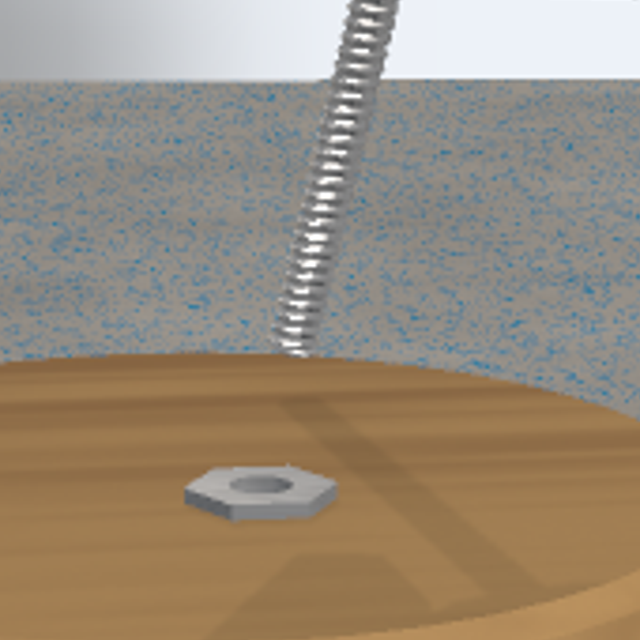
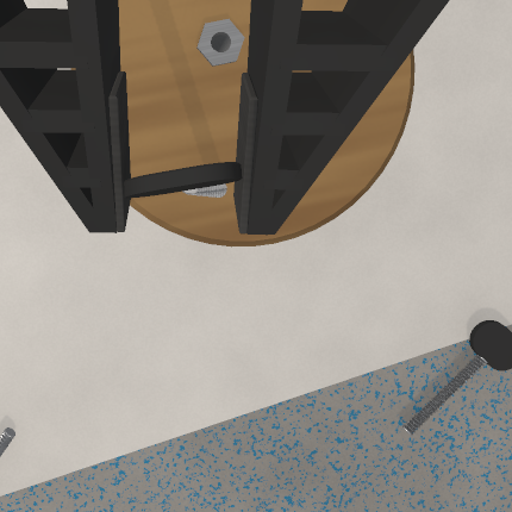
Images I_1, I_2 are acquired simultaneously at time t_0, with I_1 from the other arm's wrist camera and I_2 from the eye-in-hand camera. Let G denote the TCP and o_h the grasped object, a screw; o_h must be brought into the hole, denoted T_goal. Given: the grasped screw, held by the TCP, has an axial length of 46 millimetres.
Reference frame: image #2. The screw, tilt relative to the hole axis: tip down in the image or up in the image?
Down
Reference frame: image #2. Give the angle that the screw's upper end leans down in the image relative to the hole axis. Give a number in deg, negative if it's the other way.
-8
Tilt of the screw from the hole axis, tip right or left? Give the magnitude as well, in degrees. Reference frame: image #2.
13 degrees right
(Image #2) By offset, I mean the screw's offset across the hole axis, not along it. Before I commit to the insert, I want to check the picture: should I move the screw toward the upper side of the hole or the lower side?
Move it toward the upper side in the picture.
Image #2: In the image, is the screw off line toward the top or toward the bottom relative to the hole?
Toward the bottom
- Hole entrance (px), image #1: [261, 484]
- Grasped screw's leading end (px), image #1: [292, 349]
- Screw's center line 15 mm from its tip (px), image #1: [334, 172]
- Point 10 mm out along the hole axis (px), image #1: [260, 341]
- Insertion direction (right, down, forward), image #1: [-0.02, 0.93, 0.36]
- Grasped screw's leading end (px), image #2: [218, 188]
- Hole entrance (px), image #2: [220, 42]
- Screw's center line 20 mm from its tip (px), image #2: [203, 185]
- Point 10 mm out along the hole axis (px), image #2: [225, 33]
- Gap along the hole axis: 2.2 mm
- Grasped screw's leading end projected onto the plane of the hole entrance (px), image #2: [217, 187]
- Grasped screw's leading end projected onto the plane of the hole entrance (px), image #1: [292, 376]
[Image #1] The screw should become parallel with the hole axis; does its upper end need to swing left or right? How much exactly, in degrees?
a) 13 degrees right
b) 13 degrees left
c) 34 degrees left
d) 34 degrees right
b
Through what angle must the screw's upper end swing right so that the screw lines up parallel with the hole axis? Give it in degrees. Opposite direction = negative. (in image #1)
-13
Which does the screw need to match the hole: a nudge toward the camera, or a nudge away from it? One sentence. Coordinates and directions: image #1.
It needs a nudge toward the camera.
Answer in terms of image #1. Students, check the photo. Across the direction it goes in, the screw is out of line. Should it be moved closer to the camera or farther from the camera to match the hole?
Closer
